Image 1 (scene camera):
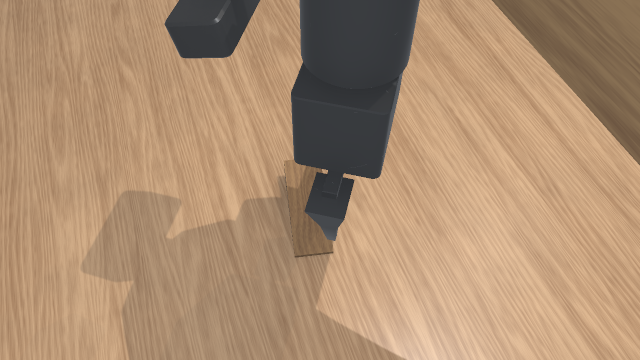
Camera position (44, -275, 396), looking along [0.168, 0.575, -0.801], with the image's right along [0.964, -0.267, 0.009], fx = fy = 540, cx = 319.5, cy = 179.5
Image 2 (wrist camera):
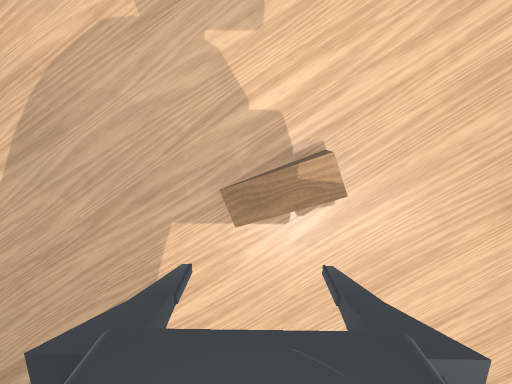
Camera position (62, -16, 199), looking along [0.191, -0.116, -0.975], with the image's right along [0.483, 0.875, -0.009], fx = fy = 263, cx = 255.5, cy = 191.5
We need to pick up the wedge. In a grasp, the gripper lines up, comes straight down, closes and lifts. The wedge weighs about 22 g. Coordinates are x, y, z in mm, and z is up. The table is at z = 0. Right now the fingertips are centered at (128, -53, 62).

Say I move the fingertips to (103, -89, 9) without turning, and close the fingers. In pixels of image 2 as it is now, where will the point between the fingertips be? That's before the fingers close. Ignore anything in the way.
(200, 227)

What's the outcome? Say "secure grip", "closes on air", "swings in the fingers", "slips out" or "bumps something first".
closes on air

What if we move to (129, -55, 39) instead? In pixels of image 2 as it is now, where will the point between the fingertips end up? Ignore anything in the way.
(255, 252)

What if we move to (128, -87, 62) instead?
(206, 293)

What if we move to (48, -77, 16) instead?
(172, 157)

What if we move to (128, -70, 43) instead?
(235, 264)
